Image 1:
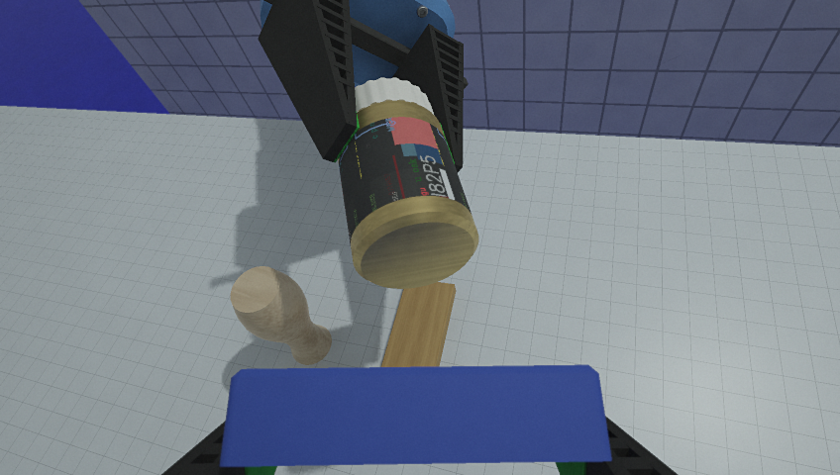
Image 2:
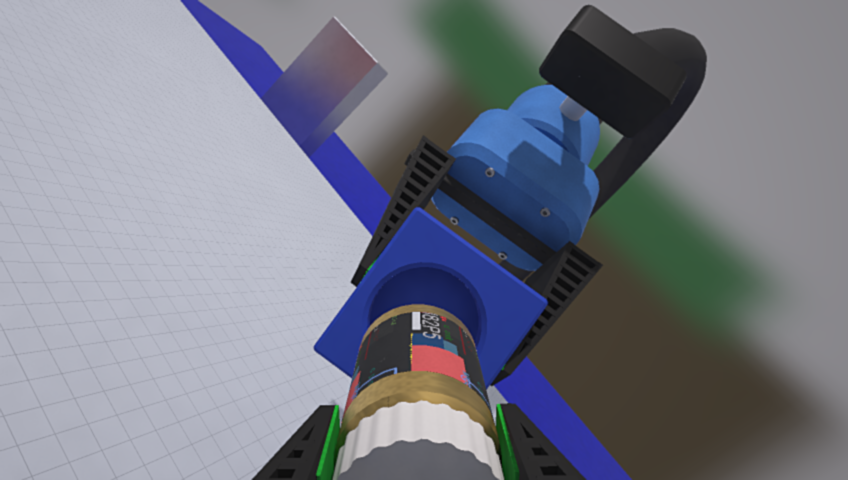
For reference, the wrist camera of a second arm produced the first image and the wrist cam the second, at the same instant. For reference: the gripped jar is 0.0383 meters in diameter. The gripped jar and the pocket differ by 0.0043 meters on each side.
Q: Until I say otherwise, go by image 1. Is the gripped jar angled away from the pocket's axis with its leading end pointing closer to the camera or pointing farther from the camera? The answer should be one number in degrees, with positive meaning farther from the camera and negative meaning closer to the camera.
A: -14
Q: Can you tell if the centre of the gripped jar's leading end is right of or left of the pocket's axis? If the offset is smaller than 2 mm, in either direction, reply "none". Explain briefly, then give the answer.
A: Leading end at (418, 258), pocket at (424, 381)
Gap along the axis ≈ 35.2 mm
Pushed straight in, it lands at (419, 382)
Its miss has a component of 4.8 px left
Scale that way ≈ 3.81 px/mm
Offset = 4.8 / 3.81 = 1.3 mm
So: none
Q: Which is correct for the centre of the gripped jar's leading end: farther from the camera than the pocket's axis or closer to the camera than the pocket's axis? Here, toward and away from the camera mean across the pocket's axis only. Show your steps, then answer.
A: Leading end at (418, 258), pocket at (424, 381)
Gap along the axis ≈ 35.2 mm
Pushed straight in, it lands at (419, 382)
Its miss has a component of 1.6 px farther from the camera
Scale that way ≈ 0.28 px/mm
Offset = 1.6 / 0.28 = 5.7 mm
So: Farther
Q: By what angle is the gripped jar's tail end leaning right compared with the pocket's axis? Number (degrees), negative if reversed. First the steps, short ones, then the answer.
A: Leading end at (418, 258)
50 mm back along its center line: (390, 144)
If it were straight, that would be at (416, 117)
The difference has a component of 27.9 px left
At about 2.88 px/mm, that's 27.9 / 2.88 = 9.7 mm
Its tail end leans asin(9.7 / 50) = 11° that way, so its leading end points right
So: -11
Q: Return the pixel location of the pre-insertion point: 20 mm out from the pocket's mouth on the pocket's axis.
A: (423, 304)
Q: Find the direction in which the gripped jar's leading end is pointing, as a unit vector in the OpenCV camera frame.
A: [0.20, 0.80, -0.57]
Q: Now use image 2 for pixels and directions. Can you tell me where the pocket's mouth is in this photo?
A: (424, 325)
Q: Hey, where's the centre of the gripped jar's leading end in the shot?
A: (417, 355)
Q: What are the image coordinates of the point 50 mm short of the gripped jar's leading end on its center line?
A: (418, 467)
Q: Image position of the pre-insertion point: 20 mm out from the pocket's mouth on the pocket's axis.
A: (424, 332)
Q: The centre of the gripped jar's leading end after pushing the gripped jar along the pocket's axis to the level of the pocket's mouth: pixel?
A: (418, 338)
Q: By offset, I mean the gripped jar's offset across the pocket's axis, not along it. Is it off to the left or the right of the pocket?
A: left
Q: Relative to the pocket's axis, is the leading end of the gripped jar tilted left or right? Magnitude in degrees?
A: Left, 1°
